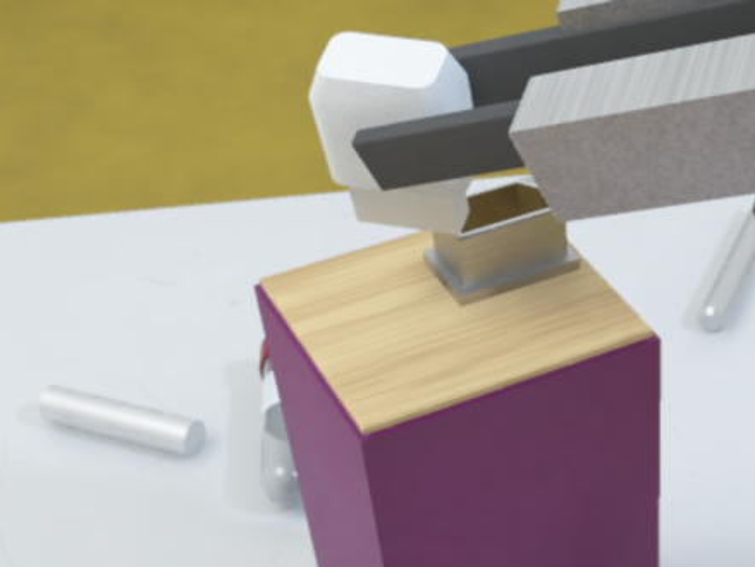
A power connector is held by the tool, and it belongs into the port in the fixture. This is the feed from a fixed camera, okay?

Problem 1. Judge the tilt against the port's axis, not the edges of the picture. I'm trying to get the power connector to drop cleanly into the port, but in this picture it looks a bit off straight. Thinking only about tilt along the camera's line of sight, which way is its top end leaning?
Toward the camera
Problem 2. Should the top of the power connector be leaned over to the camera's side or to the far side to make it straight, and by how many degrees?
To the far side, 11 degrees.
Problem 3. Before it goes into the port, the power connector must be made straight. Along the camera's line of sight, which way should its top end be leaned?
Away from the camera
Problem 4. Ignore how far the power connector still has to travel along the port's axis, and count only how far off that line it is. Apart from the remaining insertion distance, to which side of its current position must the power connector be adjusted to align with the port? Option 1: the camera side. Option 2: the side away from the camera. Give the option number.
2
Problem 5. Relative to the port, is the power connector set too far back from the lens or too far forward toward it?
Too far forward toward the lens, 6 mm.
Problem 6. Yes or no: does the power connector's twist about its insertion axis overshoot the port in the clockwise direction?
Yes
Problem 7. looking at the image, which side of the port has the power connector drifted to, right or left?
left
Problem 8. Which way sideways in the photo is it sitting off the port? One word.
left
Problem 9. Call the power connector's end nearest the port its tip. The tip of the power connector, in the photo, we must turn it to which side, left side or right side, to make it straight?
left
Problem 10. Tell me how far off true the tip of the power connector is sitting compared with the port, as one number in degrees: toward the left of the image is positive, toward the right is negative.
-4°
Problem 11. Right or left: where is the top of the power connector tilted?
left
